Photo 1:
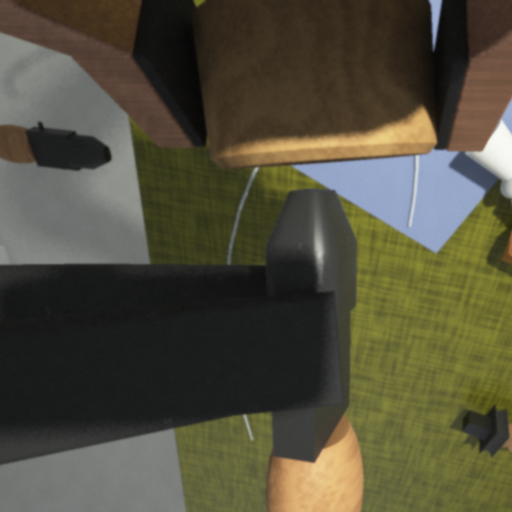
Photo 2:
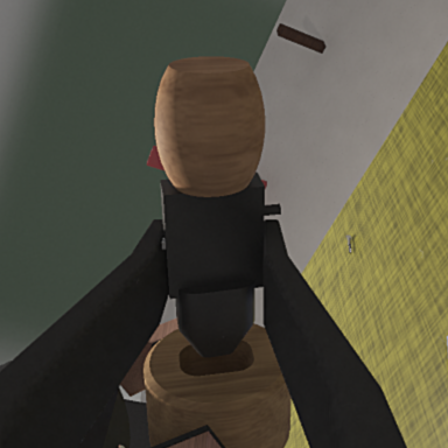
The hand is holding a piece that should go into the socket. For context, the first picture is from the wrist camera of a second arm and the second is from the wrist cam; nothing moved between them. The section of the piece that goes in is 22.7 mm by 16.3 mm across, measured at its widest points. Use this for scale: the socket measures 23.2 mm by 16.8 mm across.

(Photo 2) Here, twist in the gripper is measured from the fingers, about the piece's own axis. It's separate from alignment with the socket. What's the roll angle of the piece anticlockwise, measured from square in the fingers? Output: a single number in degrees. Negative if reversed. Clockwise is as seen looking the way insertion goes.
13
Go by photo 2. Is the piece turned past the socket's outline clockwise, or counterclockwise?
counterclockwise
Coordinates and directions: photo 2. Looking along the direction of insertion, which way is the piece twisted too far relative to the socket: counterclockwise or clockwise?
counterclockwise
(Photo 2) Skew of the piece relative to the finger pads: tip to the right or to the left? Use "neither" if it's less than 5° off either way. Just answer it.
neither
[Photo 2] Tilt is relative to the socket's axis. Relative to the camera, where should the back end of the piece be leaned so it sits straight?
Away from the camera
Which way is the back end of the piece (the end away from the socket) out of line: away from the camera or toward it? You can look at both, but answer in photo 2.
Toward it
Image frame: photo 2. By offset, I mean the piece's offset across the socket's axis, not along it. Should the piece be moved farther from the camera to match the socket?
Yes
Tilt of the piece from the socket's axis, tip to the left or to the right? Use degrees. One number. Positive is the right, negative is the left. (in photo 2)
0
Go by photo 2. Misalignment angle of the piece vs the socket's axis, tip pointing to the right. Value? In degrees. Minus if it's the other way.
0
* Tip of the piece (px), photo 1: [313, 190]
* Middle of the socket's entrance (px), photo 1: [325, 161]
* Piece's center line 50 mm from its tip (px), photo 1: [315, 405]
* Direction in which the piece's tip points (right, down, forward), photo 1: [0.02, -0.97, -0.23]
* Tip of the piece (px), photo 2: [216, 347]
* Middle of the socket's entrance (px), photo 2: [216, 356]
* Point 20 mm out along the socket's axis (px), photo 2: [214, 301]
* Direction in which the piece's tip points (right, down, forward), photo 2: [-0.03, 0.90, 0.44]
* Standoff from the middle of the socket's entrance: 5.8 mm
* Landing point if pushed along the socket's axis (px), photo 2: [216, 363]
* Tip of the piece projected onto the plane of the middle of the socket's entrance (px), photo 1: [310, 162]
